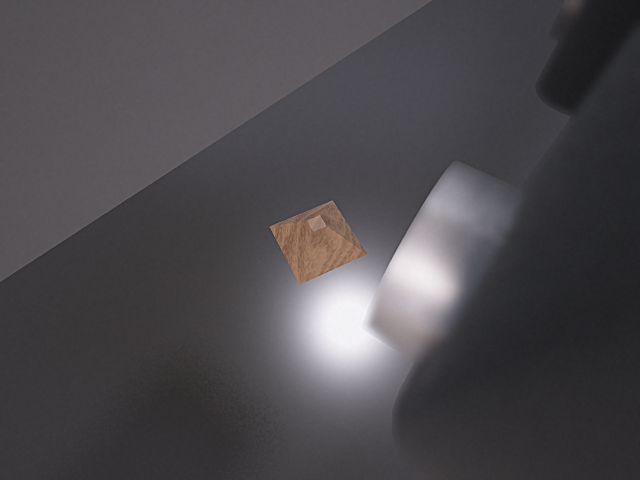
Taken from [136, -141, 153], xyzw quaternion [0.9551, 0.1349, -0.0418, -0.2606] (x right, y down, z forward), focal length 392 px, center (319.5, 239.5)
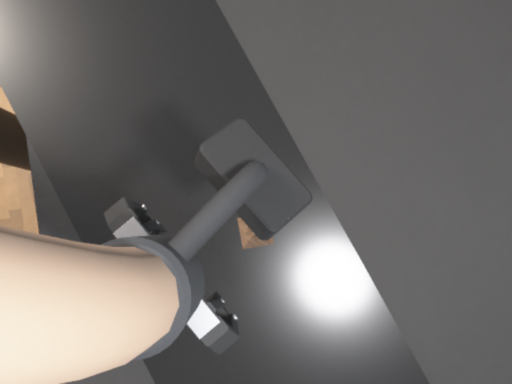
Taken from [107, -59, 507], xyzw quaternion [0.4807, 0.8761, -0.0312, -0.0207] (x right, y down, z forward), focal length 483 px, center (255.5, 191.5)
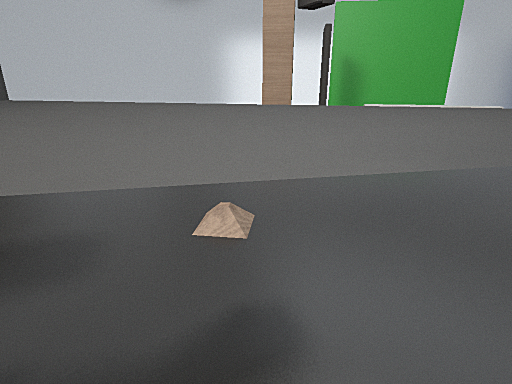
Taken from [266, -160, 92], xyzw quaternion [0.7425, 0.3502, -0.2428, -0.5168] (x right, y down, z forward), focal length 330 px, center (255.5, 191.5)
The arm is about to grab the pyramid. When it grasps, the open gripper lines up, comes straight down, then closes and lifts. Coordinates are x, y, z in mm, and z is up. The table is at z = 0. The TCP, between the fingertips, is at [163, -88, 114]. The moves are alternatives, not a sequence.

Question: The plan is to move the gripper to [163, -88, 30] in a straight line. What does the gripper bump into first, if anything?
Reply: Nothing

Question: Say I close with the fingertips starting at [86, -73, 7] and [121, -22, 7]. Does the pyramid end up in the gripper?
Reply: No
